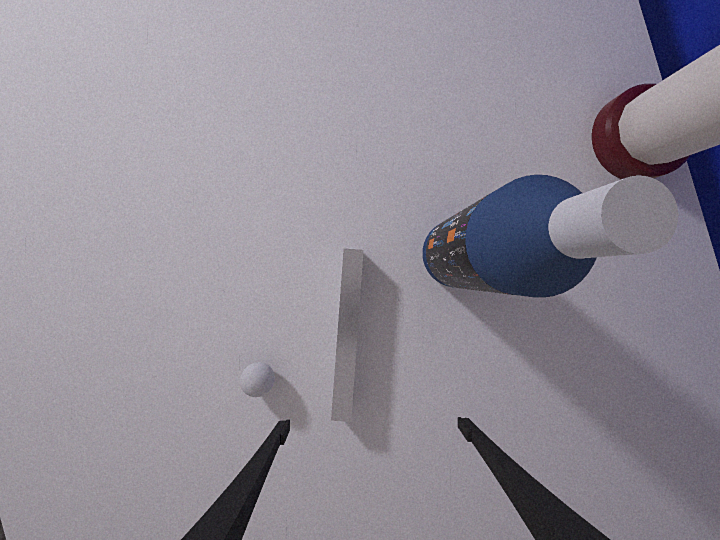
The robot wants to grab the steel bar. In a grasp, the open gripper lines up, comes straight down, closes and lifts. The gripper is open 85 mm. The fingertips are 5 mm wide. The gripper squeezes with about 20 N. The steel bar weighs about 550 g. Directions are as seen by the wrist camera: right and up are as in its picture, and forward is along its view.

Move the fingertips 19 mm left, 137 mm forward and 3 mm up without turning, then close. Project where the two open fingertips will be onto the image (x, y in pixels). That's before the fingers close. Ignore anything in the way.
(303, 348) and (392, 347)

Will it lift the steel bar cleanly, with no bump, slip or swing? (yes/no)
yes

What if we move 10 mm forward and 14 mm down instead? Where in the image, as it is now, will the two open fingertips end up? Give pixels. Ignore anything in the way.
(294, 440) and (451, 438)

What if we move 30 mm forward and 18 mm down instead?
(300, 429) and (440, 427)

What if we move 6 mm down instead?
(290, 437) and (457, 434)

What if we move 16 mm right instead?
(322, 424) and (489, 422)
